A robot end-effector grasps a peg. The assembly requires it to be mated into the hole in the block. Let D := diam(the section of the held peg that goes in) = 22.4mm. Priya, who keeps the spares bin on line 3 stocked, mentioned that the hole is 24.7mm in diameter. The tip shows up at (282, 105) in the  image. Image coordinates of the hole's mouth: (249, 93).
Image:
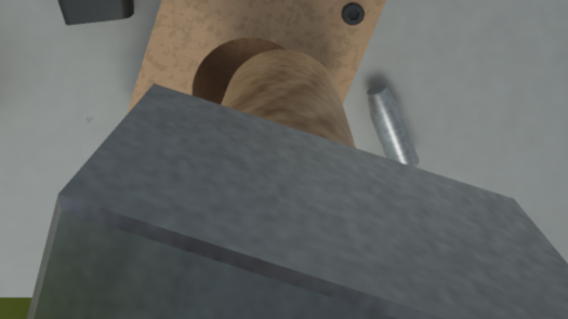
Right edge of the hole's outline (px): (307, 90)
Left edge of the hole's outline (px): (192, 96)
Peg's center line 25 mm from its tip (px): (280, 159)
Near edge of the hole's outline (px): (246, 37)
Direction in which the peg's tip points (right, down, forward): [0.07, -0.21, 0.97]
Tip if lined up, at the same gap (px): (249, 111)
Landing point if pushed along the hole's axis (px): (279, 88)

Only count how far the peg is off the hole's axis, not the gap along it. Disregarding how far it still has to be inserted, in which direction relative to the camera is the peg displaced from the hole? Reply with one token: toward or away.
toward

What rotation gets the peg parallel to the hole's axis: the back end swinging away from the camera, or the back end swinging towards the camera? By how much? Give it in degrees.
3° away

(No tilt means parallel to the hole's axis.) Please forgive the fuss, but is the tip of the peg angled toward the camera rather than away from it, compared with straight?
No

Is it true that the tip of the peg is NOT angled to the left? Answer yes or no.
yes
